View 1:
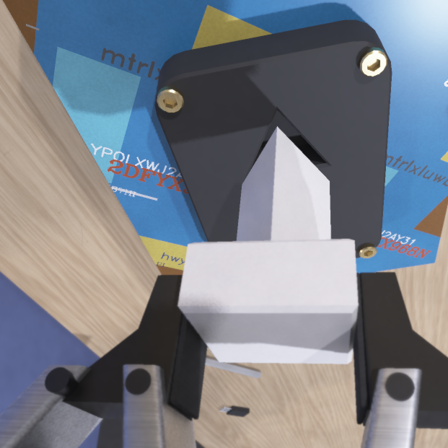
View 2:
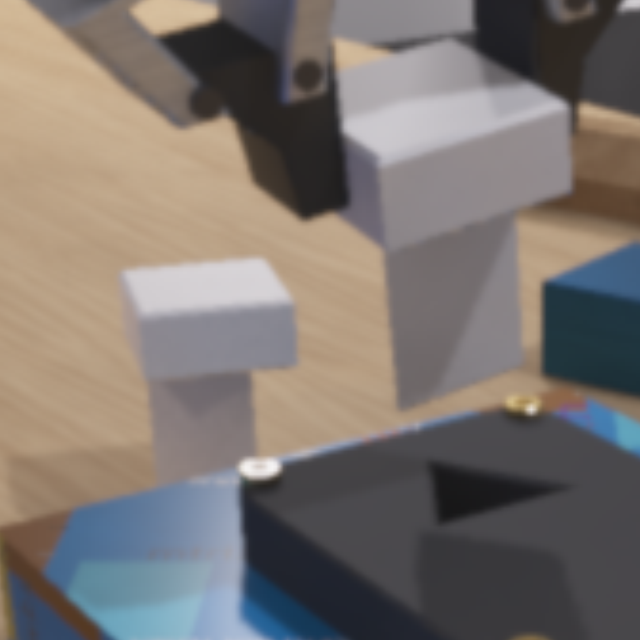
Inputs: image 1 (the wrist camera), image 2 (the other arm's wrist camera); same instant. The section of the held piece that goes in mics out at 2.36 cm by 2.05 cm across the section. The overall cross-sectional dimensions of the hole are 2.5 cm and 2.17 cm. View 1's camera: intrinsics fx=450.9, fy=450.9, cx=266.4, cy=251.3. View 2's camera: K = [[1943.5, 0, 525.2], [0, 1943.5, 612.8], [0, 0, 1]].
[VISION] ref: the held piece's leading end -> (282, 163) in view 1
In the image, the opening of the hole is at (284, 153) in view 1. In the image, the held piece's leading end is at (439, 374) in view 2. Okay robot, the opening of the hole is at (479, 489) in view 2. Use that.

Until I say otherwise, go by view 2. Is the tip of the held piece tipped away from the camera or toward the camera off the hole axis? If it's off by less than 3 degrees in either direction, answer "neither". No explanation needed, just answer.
Away
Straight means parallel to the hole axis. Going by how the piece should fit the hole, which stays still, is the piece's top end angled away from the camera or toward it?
The top end is angled 11 degrees toward the camera.
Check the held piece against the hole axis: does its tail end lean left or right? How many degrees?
3 degrees left
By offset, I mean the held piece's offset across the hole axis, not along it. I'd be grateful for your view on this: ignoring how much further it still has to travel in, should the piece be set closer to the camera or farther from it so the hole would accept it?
closer
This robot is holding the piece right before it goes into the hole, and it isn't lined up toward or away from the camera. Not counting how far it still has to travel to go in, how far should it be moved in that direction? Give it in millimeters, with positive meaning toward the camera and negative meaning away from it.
+8.3 mm
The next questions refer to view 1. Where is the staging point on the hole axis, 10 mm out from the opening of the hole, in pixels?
(287, 175)
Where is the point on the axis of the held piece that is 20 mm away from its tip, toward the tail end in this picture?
(280, 228)
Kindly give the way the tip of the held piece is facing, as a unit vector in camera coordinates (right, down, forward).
[0.05, -0.86, 0.50]
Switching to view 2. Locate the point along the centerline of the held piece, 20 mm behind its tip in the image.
(430, 263)
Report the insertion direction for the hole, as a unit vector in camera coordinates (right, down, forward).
[0.00, 0.89, 0.45]
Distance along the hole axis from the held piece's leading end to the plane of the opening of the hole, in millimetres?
16.7 mm
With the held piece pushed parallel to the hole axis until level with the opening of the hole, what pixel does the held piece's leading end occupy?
(441, 470)
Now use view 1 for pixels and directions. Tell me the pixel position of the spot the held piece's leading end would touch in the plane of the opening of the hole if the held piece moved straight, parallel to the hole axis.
(277, 124)
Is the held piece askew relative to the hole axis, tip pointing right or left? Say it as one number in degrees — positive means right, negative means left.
8
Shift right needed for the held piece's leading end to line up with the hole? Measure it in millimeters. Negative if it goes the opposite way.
0.7
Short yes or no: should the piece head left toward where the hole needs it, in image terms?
No
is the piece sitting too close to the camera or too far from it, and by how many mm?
too close to the camera, 10.3 mm
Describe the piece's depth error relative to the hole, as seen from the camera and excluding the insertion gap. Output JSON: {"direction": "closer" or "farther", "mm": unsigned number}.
{"direction": "closer", "mm": 10.3}
